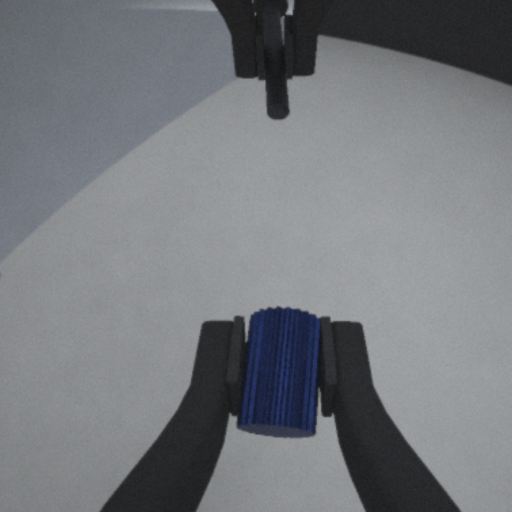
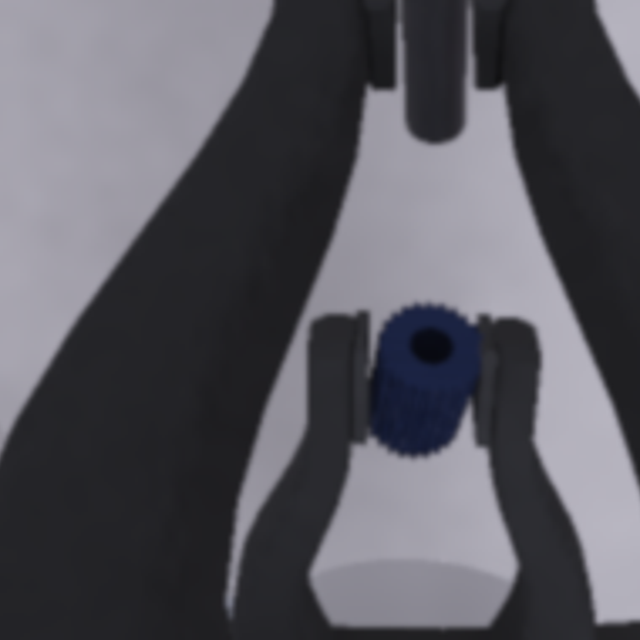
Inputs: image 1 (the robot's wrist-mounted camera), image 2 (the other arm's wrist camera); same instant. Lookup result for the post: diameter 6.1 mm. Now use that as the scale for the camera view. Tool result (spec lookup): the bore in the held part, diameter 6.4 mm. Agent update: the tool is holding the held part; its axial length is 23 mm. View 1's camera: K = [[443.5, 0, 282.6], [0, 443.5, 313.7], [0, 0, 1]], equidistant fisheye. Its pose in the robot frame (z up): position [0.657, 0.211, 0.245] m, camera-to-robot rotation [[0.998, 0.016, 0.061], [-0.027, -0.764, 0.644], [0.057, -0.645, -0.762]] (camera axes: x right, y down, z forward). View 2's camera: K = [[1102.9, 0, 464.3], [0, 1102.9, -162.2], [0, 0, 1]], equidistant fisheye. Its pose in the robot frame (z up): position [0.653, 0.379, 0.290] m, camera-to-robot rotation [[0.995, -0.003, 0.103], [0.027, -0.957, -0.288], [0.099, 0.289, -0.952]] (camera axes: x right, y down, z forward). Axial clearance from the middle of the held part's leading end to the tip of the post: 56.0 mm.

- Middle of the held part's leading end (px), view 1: (286, 322)
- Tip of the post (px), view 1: (278, 114)
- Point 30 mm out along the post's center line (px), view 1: (284, 206)
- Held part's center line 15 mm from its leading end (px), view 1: (279, 392)
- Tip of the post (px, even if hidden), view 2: (435, 126)
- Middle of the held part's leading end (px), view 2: (431, 345)
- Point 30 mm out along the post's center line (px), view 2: (437, 280)
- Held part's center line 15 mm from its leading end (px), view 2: (418, 394)
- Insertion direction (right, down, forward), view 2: [0.01, -0.81, -0.59]
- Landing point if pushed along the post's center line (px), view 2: (426, 93)
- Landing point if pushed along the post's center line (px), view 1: (275, 126)
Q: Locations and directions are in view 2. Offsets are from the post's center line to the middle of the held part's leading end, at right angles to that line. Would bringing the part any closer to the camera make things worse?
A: No
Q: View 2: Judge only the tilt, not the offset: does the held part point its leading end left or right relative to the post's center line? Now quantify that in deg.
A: Right, 8°
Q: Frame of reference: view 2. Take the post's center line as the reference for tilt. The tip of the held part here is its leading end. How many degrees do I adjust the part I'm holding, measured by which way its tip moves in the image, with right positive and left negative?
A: -8°
